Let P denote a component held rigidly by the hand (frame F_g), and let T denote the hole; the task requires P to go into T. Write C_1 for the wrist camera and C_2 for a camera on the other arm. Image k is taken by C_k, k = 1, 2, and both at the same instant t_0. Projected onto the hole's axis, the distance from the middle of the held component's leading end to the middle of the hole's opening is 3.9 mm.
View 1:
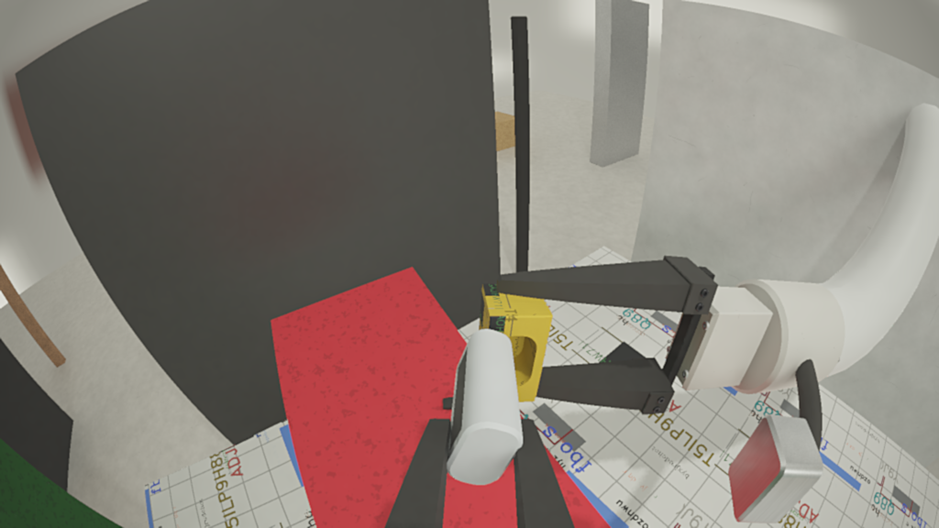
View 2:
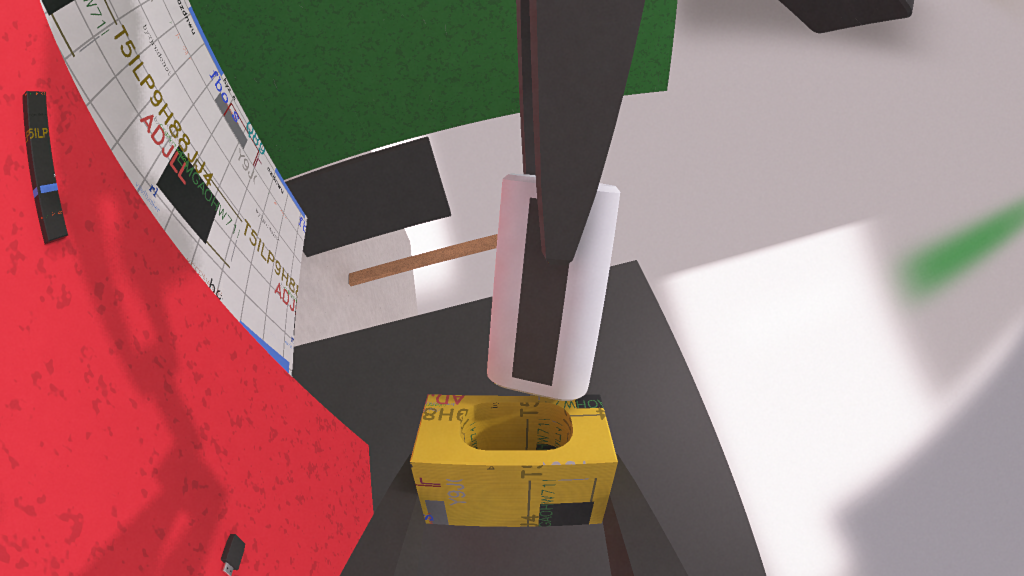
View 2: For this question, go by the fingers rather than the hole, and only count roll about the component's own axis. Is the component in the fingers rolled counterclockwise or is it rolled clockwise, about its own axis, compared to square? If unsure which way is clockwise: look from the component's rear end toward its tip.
clockwise

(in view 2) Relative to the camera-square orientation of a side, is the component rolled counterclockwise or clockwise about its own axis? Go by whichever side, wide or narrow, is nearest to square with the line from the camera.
clockwise

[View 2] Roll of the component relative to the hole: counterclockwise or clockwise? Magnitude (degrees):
17.3 deg clockwise

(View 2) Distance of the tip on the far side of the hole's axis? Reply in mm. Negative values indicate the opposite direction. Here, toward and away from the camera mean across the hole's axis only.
+15.5

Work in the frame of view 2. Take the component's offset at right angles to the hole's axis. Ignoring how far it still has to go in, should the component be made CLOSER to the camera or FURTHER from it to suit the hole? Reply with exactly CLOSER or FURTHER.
CLOSER

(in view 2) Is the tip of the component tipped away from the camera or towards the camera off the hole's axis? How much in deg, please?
6.9 deg towards

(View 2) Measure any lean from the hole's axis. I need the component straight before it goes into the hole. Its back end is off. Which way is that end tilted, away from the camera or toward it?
Away from the camera.

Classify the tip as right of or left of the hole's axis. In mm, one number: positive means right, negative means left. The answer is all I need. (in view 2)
+5.9

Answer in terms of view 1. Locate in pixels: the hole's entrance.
(513, 363)

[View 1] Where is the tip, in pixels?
(483, 357)

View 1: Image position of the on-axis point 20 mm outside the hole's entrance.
(522, 392)

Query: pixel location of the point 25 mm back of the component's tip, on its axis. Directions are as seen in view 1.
(483, 392)

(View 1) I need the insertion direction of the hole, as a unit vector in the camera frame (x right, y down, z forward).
[-0.08, -0.42, 0.90]

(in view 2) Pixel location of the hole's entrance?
(516, 425)

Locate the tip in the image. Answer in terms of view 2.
(537, 381)

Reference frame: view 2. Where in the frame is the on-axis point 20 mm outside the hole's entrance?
(516, 367)

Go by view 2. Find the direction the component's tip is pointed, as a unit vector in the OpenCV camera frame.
[-0.09, 0.95, 0.31]

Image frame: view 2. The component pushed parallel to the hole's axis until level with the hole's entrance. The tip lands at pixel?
(537, 391)

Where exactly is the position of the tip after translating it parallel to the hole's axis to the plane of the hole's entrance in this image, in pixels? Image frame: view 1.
(482, 352)

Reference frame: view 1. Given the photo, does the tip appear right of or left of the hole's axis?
left

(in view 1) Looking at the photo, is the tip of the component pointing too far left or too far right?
It's pointing too far right.
